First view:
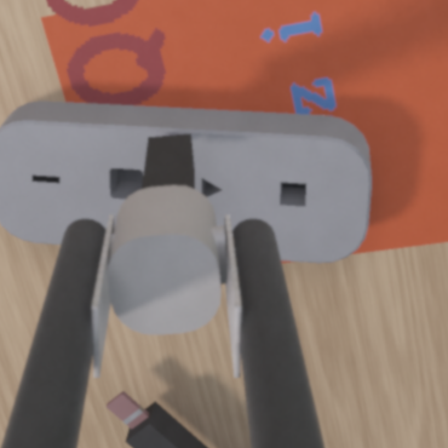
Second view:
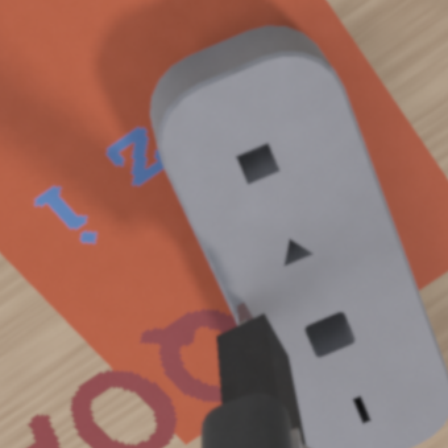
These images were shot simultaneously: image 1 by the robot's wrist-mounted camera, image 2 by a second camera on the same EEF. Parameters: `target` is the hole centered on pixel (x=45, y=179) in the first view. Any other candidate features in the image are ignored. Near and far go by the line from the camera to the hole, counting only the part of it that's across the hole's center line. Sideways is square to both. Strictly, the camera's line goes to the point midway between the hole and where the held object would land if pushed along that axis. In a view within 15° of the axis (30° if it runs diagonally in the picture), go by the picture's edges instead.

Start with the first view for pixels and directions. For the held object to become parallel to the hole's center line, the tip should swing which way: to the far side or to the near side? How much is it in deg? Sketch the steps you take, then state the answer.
Tip at [172, 140]
50 mm back along its center line: [166, 250]
If it were straight, that would be at [124, 268]
The difference has a component of 33.2 px to the near side
At about 5.48 px/mm, that's 33.2 / 5.48 = 6.1 mm
Its tail end leans asin(6.1 / 50) = 7° that way, so its tip points to the far side
So: near side, 7°
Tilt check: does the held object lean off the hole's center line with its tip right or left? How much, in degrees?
left, 5°
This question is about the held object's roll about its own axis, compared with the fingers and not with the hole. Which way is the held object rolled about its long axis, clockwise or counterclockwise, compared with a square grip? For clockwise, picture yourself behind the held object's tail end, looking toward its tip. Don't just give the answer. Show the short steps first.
Across its tip, its midline runs from [158, 141] to [186, 138]
Square in the fingers, that would run from [158, 140] to [186, 140]
So it's rolled about 5° counterclockwise
So: counterclockwise
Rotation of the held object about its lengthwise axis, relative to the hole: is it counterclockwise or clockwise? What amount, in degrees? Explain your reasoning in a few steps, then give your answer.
Across its tip, its midline runs from [158, 141] to [186, 138]
Matched to the hole, that would run from [158, 140] to [186, 140]
So it's rolled about 6° counterclockwise
So: counterclockwise, 6°
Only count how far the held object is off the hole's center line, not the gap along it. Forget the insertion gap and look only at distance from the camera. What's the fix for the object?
Move it away from the camera.
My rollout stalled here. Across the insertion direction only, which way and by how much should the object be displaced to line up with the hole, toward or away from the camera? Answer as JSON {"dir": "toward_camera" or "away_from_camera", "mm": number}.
{"dir": "away_from_camera", "mm": 21.8}
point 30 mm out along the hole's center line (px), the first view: [1, 250]
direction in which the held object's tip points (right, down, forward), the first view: [0.01, -0.33, 0.94]
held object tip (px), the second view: [248, 317]
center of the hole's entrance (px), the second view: [361, 409]
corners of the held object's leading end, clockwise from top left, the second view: [236, 304], [244, 301], [260, 329], [252, 333]
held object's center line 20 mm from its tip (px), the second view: [258, 389]
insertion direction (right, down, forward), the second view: [-0.16, -0.38, 0.91]
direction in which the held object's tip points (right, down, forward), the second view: [-0.05, -0.30, 0.95]
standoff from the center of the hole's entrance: 0.5 mm
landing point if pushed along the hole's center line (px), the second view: [247, 315]
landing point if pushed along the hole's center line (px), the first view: [172, 139]
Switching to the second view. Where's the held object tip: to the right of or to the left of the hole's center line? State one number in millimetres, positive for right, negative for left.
-12.2
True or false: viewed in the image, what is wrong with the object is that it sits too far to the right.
False
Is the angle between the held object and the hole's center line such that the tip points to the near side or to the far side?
far side
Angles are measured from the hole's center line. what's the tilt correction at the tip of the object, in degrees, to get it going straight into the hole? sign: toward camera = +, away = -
+7°
